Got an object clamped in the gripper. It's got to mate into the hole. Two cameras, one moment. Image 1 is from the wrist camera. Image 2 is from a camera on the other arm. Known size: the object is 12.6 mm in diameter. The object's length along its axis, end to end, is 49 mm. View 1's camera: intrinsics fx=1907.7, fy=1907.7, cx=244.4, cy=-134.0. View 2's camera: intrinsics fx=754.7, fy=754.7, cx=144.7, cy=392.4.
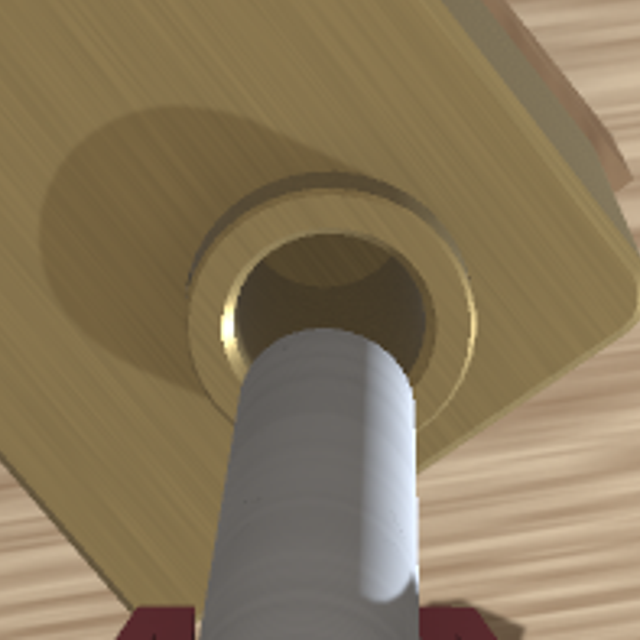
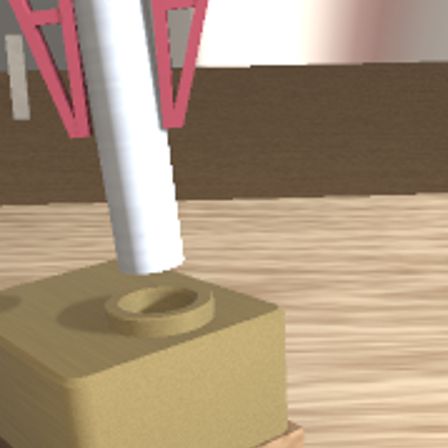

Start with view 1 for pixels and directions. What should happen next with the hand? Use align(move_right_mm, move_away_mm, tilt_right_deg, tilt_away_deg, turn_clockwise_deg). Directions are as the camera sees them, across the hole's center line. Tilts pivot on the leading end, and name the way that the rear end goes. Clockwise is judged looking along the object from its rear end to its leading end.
align(0.5, -2.5, 3, 1, 0)
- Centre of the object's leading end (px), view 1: (326, 410)
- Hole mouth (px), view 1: (329, 328)
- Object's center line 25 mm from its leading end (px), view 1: (311, 615)
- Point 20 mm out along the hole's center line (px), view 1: (334, 465)
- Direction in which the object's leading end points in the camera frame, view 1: [0.08, -0.20, 0.98]
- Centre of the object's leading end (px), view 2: (151, 264)
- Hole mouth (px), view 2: (157, 299)
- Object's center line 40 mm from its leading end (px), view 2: (115, 36)
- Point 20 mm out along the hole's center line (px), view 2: (147, 198)
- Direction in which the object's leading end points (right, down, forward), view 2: [0.15, 0.90, 0.42]
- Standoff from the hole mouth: 8.0 mm
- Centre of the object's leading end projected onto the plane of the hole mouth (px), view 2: (155, 303)
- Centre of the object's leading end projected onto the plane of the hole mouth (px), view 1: (324, 358)

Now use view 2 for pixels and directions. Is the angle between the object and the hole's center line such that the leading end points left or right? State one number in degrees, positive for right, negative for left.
3

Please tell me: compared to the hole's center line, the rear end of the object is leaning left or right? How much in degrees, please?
Left, 3 degrees
